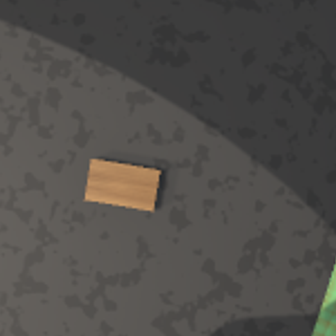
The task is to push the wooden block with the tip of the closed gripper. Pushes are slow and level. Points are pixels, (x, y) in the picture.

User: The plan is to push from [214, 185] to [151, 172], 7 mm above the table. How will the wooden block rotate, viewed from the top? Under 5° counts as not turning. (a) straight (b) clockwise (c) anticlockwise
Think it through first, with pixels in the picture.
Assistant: In the picture, it goes mostly left.
The center of mass is at [121, 185].
The push's line passes above the center of mass.
Pushing left, above the center of mass, turns it counterclockwise.
Answer: c
